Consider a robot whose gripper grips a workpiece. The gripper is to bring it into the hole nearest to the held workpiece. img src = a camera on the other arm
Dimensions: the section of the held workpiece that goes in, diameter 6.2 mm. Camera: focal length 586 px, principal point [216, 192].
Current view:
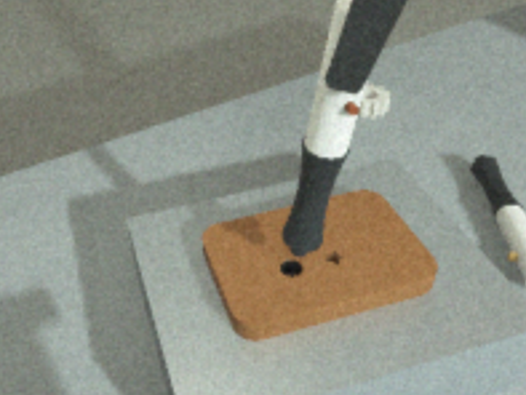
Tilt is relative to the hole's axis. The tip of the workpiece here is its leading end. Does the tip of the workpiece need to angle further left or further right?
Further right
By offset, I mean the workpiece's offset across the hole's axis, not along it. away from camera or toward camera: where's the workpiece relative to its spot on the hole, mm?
toward camera, 2.0 mm
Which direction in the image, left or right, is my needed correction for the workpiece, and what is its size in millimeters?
Left, 2.0 mm
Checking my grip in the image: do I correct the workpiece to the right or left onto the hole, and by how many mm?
Left, 2.0 mm
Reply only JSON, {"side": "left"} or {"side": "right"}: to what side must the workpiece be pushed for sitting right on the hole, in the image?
{"side": "left"}
